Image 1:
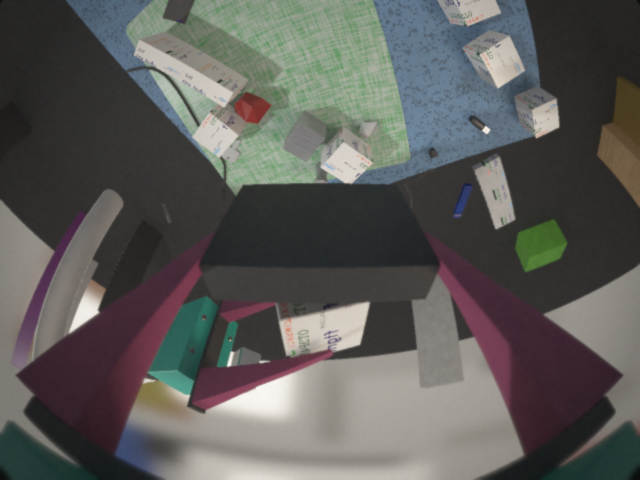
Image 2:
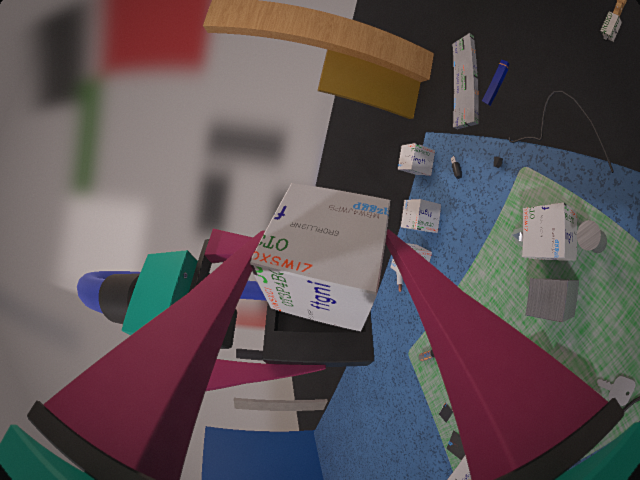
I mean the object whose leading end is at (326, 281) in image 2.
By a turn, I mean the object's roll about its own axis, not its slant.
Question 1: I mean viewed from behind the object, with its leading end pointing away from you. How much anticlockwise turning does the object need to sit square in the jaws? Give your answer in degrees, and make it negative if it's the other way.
15
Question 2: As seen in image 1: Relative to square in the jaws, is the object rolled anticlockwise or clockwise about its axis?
anticlockwise
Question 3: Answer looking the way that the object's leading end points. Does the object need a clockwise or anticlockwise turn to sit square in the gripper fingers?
anticlockwise
